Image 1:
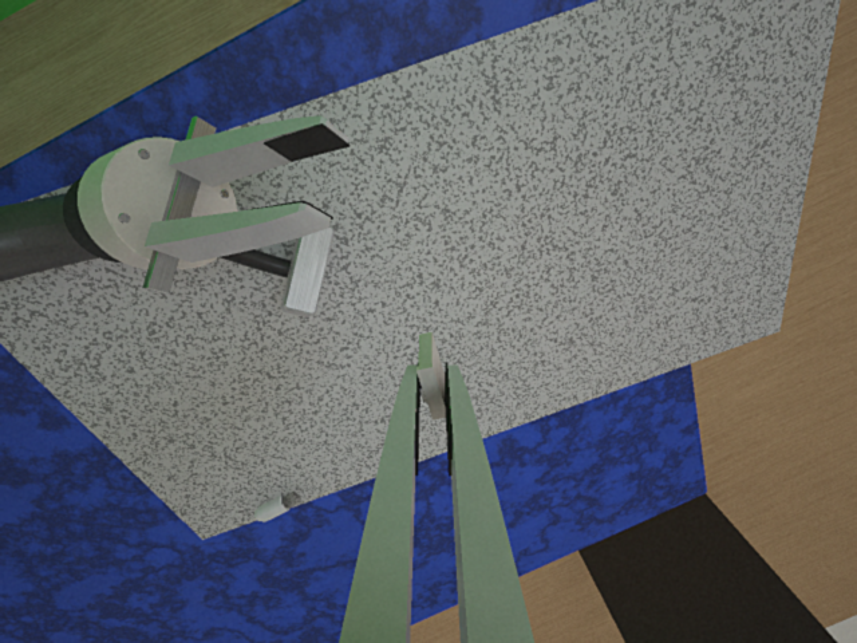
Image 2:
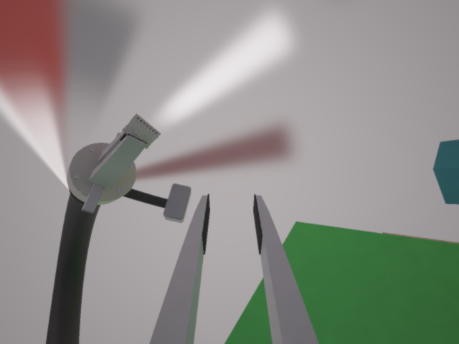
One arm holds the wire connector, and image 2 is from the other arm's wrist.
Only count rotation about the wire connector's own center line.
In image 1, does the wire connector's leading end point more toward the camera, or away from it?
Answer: Away
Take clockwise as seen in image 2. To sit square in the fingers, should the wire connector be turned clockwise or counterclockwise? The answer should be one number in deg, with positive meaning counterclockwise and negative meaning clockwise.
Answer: 14
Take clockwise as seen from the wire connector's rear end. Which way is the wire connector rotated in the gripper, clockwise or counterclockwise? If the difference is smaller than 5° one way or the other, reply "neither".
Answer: Counterclockwise
